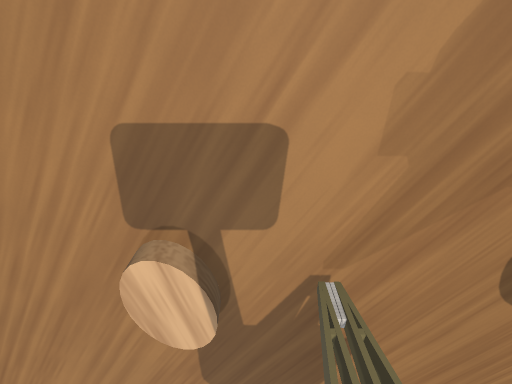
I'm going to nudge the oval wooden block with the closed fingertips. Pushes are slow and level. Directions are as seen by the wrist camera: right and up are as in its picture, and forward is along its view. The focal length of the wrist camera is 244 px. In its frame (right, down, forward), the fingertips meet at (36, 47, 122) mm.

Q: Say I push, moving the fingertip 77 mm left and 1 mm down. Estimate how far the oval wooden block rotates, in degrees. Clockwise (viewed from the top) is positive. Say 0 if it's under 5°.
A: -26

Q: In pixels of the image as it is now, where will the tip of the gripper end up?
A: (174, 286)

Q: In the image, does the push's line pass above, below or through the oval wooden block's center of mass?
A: Above it

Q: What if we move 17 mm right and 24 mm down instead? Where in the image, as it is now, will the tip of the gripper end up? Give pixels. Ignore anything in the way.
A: (362, 333)

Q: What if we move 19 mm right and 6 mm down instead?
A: (365, 297)
